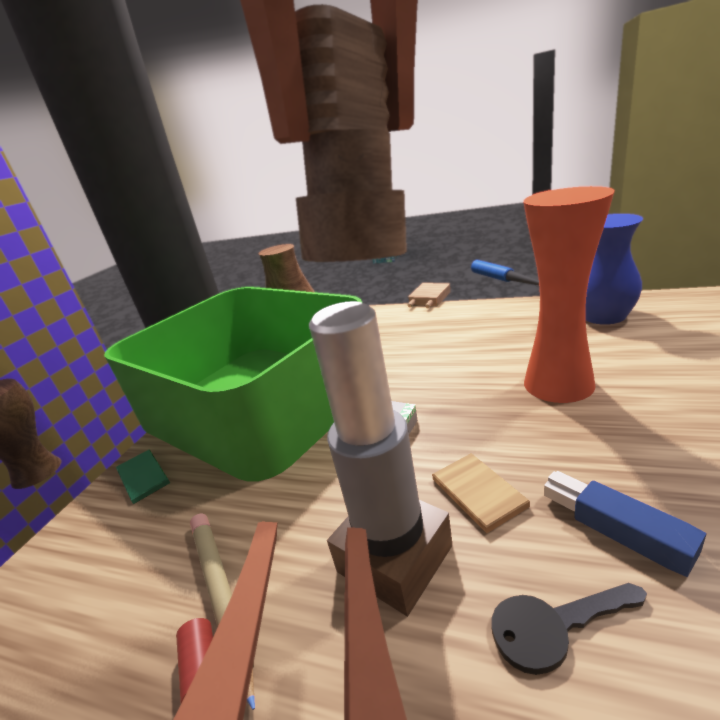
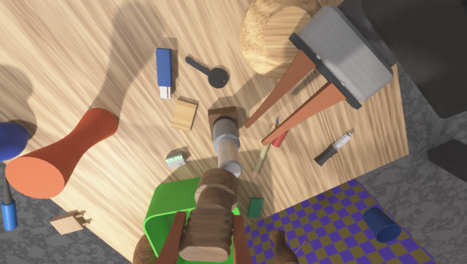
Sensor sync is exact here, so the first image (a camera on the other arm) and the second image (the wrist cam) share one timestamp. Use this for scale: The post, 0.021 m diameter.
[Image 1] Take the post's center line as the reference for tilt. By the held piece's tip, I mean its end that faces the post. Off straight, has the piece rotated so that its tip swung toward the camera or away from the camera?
Toward the camera

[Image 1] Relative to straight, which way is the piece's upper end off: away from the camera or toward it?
Its upper end is off away from the camera.
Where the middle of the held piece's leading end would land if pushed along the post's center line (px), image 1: (362, 300)
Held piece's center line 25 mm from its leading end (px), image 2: (213, 207)
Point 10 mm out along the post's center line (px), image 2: (231, 178)
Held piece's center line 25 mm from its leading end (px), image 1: (348, 166)
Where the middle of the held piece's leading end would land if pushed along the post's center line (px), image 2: (218, 172)
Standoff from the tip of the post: 14.9 mm
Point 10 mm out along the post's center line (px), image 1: (334, 282)

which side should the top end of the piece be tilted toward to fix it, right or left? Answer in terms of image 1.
left
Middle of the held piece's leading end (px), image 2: (219, 183)
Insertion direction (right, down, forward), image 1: [0.18, 0.86, 0.47]

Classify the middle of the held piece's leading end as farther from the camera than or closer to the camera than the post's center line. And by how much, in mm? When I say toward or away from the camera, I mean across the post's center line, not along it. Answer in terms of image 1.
7.3 mm farther

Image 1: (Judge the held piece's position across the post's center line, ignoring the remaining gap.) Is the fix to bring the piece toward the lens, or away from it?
Toward the lens, 7.3 mm.
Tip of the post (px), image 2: (230, 171)
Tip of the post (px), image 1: (341, 313)
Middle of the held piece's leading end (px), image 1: (354, 255)
